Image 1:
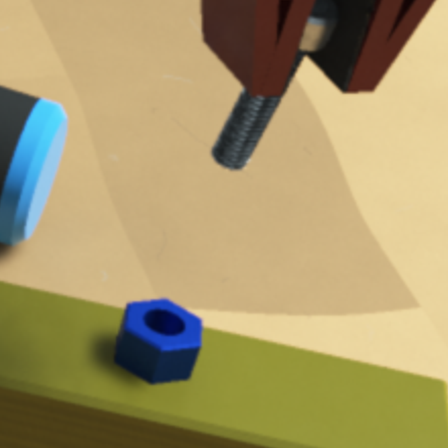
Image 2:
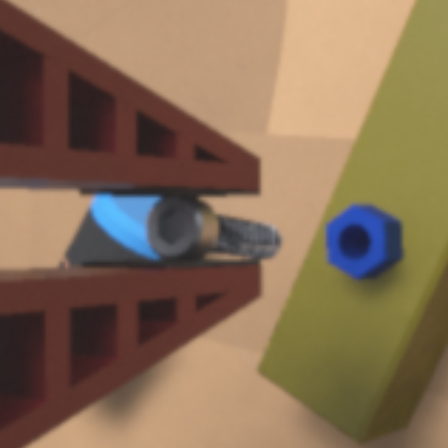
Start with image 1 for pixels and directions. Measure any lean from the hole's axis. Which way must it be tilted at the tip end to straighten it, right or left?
right

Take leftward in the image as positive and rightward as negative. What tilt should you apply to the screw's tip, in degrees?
-8°

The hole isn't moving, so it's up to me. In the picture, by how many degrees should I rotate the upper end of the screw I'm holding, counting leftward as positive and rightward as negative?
8°

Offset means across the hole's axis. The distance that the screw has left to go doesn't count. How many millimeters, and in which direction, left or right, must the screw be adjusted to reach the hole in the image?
2 mm, left

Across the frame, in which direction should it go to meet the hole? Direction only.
left

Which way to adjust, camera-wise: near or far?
Far.
